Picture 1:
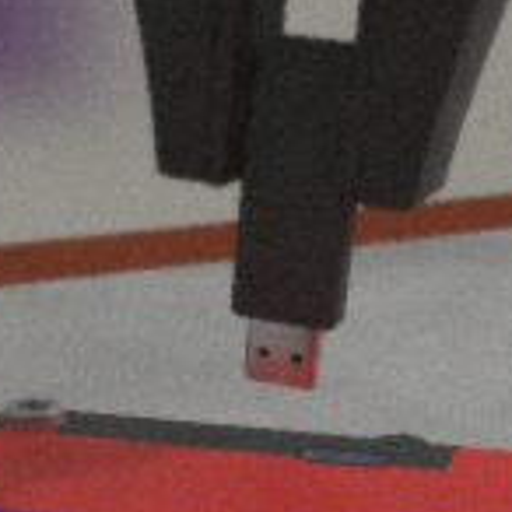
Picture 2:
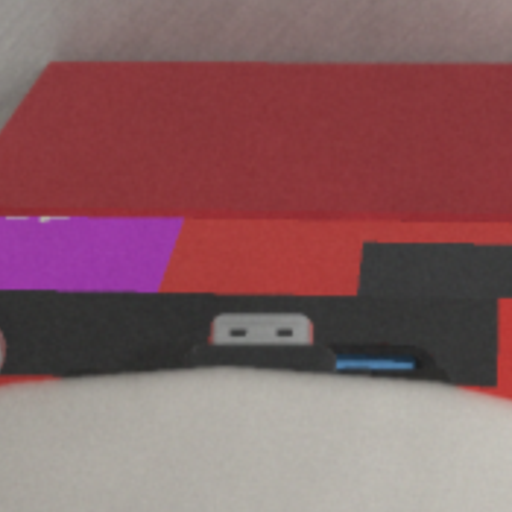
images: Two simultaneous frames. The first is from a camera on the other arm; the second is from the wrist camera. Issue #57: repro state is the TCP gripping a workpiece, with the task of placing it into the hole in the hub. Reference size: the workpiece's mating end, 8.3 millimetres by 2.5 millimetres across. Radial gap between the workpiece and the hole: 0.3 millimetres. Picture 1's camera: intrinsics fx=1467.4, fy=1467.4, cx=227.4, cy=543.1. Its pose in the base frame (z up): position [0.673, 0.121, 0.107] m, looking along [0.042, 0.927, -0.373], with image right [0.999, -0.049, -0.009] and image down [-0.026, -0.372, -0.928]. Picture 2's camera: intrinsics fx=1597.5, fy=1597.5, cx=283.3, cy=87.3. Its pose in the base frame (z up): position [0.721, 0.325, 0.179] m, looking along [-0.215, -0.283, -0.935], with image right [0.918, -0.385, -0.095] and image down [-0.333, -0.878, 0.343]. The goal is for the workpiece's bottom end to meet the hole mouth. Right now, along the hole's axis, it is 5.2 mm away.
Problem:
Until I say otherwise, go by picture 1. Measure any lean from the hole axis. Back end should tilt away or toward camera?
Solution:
away
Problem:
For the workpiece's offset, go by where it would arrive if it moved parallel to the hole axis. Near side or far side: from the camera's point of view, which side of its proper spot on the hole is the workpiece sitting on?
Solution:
Far side
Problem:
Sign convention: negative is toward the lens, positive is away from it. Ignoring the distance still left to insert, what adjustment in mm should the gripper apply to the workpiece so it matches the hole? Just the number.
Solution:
-8.9
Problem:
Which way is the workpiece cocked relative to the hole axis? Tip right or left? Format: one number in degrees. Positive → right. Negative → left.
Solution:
-5
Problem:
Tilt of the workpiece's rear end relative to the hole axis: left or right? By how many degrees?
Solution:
Right, 5 deg
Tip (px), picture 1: (280, 383)
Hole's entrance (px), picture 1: (345, 457)
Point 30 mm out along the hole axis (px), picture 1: (352, 152)
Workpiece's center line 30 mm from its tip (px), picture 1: (309, 89)
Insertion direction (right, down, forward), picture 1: [0.01, 0.93, 0.37]
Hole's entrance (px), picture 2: (374, 370)
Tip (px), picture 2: (261, 326)
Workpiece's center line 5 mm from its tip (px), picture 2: (260, 357)
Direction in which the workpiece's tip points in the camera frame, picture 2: [0.00, -0.35, 0.94]
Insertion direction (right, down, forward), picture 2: [0.09, -0.34, 0.93]
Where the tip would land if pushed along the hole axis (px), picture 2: (268, 297)
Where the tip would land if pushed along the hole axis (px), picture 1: (280, 430)
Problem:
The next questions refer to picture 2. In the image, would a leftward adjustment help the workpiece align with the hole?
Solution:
No
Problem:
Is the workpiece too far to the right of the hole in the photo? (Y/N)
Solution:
N
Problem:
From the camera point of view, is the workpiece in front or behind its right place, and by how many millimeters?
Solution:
In front, 5.4 mm
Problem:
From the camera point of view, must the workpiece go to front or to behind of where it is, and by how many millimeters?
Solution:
To behind, 5.4 mm
